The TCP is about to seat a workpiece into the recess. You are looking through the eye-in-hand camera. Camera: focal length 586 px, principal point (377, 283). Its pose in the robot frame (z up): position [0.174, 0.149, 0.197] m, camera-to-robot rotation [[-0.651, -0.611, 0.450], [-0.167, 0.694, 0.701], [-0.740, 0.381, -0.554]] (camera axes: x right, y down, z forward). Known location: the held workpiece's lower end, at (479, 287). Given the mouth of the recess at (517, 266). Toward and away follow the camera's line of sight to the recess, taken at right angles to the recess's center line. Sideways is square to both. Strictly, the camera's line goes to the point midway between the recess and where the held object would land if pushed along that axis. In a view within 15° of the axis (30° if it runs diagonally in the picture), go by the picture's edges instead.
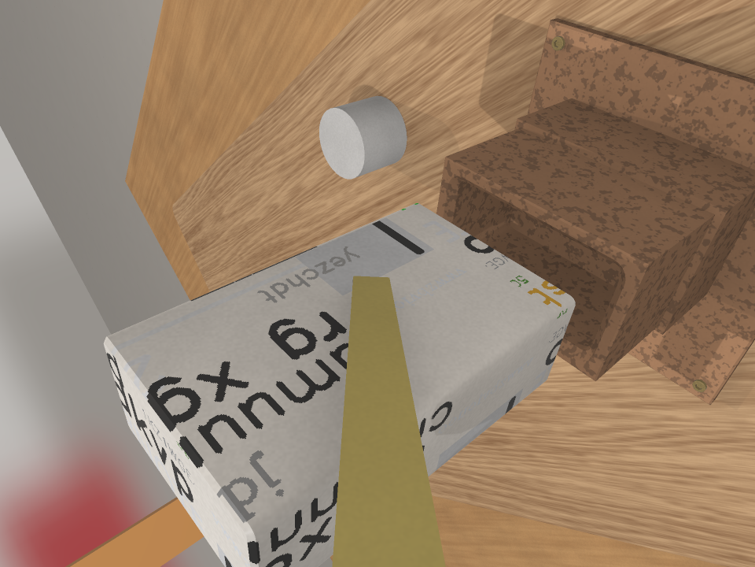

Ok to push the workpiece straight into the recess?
Yes. It's lined up and straight, so guide it straight in.
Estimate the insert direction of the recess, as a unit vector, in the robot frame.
[0.00, 0.00, -1.00]
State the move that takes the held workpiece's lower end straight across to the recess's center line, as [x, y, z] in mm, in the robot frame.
[0.0, 0.4, 0.0]
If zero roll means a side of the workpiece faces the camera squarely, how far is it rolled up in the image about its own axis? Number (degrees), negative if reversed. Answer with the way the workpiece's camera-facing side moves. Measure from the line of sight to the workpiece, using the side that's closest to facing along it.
34
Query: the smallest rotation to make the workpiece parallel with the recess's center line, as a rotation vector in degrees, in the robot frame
[0, 0, 0]
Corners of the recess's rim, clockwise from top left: (455, 180), (619, 271), (583, 357), (440, 262)
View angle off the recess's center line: 44°
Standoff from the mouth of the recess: 15.0 mm
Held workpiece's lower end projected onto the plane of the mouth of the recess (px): (517, 265)
